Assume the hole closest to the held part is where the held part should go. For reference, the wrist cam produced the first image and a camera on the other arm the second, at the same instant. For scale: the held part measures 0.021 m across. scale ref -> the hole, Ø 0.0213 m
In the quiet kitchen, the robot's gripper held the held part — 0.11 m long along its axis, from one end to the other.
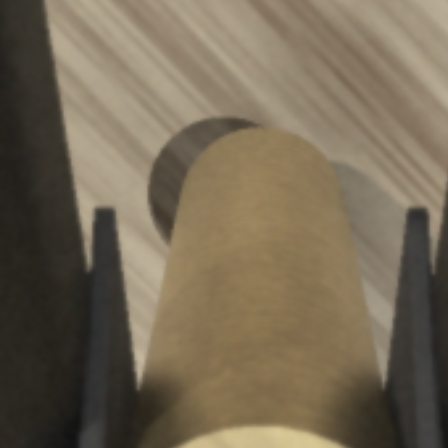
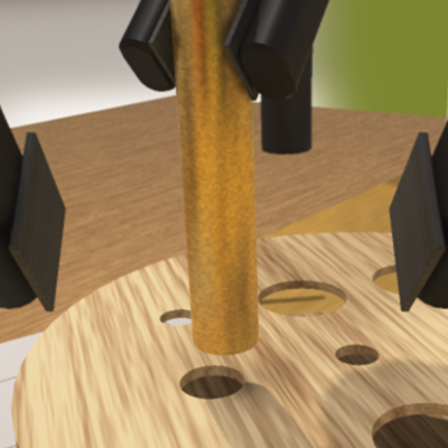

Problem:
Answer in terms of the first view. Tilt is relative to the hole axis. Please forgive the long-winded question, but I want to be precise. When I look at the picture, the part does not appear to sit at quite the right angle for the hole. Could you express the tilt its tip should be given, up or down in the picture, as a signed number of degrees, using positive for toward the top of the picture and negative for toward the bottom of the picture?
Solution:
-2°
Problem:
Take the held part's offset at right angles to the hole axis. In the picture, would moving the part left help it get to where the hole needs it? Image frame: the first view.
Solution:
Yes
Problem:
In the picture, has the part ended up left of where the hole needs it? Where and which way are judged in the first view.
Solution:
No
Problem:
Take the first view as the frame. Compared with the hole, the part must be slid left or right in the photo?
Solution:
Left
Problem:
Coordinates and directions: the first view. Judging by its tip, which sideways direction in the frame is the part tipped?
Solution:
Left
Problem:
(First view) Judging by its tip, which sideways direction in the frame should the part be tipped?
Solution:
Right
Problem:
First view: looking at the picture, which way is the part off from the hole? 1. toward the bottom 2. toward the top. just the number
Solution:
2
